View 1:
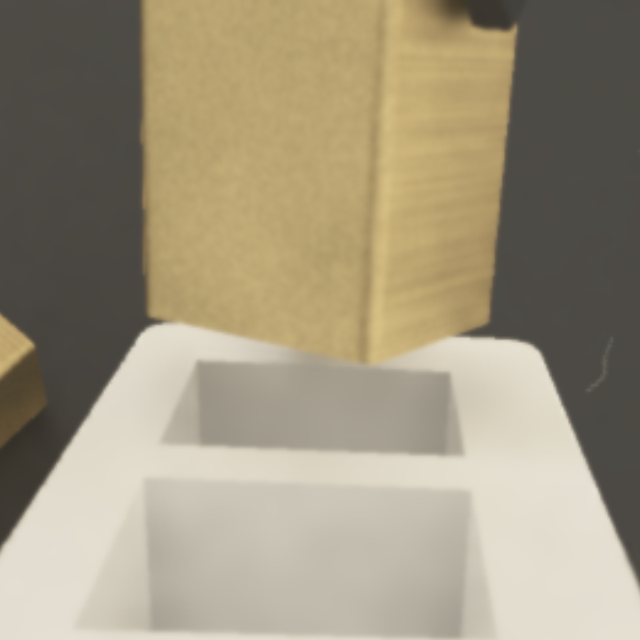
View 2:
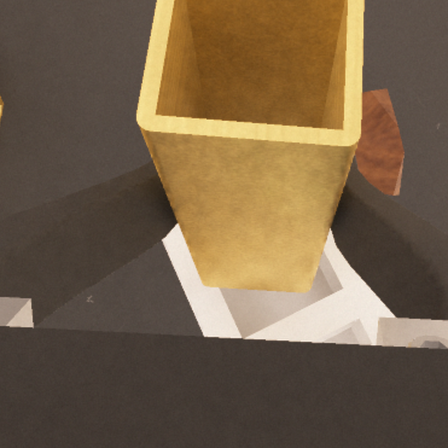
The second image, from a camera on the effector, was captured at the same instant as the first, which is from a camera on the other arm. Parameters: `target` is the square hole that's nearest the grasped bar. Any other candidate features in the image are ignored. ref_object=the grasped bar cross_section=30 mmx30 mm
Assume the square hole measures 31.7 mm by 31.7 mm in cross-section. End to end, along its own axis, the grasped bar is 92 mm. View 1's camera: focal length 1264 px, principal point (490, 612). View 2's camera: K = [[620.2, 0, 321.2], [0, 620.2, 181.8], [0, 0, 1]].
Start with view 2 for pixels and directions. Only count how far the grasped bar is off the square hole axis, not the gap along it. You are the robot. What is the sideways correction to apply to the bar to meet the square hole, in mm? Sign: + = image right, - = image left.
+3 mm

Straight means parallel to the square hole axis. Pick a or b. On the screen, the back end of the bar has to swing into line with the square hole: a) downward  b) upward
a

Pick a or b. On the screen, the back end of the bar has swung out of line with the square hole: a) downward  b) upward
b

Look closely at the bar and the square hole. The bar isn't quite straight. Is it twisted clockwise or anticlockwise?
clockwise

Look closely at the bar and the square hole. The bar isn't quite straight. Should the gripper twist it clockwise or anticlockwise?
anticlockwise

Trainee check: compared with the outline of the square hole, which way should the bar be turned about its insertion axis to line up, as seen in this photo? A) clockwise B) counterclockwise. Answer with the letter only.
B

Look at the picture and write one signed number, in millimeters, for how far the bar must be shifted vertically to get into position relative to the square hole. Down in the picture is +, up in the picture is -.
+6 mm

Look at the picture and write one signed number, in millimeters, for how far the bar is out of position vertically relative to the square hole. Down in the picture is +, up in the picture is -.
-6 mm
